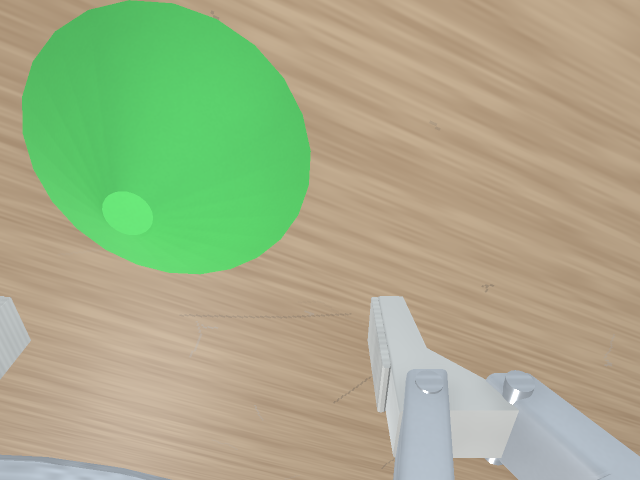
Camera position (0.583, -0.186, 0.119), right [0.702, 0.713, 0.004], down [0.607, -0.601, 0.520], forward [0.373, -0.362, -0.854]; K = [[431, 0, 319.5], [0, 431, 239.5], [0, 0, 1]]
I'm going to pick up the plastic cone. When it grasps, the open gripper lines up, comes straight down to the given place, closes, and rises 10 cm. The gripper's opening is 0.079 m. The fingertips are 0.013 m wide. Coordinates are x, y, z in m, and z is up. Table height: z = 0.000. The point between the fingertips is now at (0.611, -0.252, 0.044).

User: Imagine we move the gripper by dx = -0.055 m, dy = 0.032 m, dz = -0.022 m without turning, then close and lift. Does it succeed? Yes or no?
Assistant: No

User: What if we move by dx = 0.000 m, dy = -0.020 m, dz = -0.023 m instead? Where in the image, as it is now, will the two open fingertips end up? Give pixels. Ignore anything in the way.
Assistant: (38, 301) and (309, 301)

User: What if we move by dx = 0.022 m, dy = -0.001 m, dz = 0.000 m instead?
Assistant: (107, 369) and (426, 369)
